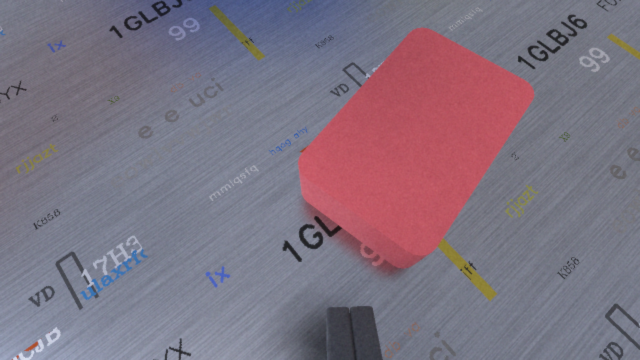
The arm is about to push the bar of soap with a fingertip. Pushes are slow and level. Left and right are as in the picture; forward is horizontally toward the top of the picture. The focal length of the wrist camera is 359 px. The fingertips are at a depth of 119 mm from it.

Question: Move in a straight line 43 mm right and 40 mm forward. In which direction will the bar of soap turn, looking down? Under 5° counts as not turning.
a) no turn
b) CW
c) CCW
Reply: c

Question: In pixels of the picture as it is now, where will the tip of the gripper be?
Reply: (459, 212)

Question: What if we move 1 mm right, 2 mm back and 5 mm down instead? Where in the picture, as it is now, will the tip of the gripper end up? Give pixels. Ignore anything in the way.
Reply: (351, 334)

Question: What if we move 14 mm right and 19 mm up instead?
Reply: (403, 327)

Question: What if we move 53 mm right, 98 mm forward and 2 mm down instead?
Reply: (461, 88)
